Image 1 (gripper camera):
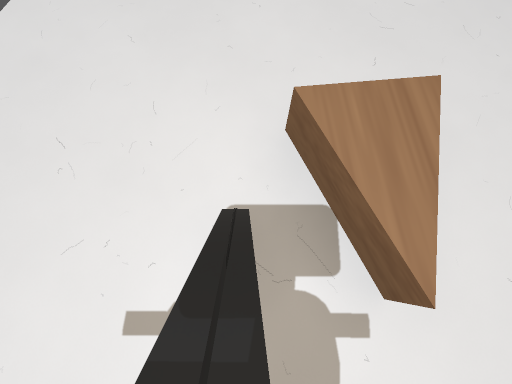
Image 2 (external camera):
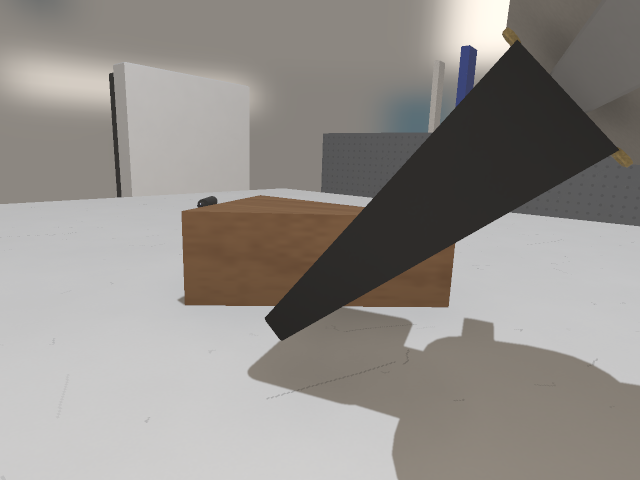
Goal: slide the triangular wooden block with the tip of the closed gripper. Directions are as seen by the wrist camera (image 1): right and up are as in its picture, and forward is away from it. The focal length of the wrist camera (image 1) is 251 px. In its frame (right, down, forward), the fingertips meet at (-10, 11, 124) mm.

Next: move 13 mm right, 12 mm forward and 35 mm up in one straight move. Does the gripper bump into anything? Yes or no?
No
